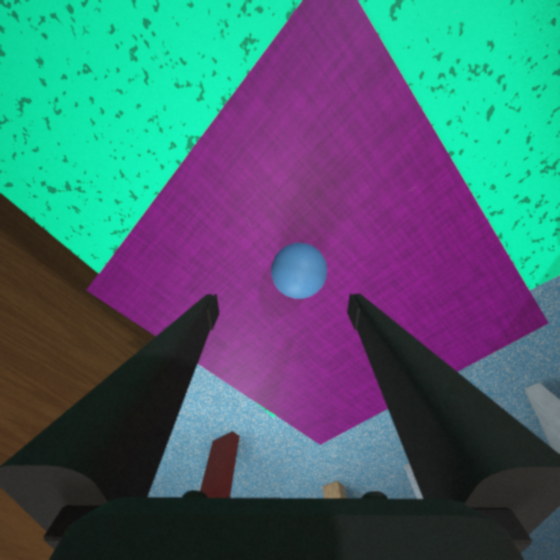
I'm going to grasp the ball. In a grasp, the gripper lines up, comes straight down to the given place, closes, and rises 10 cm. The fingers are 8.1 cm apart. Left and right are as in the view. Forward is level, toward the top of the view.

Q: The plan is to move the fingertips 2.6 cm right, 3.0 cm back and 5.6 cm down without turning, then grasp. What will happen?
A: A finger catches its edge, and pushes it aside.
